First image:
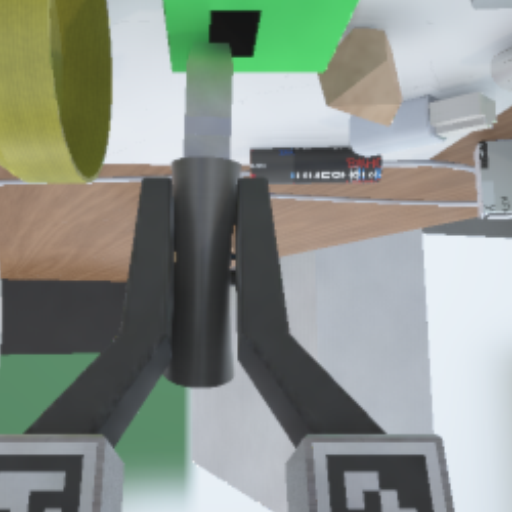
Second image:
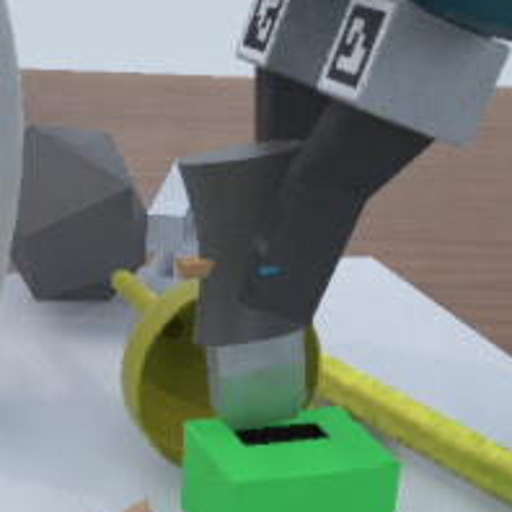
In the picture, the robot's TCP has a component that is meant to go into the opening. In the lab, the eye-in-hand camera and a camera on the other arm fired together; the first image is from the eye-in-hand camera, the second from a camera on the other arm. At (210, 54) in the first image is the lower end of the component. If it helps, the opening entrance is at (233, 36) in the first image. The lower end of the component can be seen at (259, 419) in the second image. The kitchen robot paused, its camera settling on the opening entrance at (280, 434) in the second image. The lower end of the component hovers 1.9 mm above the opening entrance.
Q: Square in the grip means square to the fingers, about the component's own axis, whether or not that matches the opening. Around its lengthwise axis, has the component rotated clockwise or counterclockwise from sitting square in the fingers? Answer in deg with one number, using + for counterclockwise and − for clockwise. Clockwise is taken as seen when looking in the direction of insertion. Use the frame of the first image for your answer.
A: 0

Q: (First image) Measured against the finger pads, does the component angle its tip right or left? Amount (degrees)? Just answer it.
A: right, 2°

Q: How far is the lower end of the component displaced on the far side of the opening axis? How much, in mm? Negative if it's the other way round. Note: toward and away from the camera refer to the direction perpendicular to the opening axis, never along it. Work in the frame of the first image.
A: 3.3

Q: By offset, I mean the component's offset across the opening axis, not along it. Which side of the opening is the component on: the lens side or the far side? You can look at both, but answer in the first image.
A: the far side

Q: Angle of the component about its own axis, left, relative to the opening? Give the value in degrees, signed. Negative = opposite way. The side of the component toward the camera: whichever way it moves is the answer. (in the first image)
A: 0

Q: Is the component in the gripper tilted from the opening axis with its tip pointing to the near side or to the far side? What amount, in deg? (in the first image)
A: near side, 7°

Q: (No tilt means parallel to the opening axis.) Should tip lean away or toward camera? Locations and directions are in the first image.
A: away

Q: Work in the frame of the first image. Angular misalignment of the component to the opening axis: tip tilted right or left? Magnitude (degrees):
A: right, 2°

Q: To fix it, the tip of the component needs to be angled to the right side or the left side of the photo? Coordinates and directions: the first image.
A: It needs to be angled to the left side.

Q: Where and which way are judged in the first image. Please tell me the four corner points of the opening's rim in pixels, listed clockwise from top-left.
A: (209, 10), (261, 10), (253, 57), (208, 57)

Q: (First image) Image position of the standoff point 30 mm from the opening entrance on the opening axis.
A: (234, 214)

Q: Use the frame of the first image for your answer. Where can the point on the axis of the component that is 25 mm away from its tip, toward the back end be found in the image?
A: (205, 200)

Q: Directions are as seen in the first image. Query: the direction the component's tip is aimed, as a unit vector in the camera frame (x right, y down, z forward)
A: [0.04, -1.00, 0.05]

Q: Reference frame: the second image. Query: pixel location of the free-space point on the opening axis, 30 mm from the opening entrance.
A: (292, 290)

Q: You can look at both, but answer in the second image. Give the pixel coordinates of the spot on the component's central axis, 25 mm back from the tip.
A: (251, 302)

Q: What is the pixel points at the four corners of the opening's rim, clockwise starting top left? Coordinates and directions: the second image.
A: (231, 430), (315, 422), (330, 437), (244, 446)

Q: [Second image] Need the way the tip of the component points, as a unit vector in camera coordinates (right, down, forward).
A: [0.10, 0.87, 0.48]

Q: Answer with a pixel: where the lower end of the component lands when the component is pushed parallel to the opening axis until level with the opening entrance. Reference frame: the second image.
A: (258, 428)

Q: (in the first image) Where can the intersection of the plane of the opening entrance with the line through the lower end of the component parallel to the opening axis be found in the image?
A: (210, 44)

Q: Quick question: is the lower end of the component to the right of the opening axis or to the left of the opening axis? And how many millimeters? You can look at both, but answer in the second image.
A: left, 4.6 mm

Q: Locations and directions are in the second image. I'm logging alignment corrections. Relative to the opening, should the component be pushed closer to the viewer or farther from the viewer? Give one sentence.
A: It should be pushed closer to the viewer.

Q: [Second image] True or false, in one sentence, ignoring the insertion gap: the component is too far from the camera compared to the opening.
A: True, it is too far from the camera.
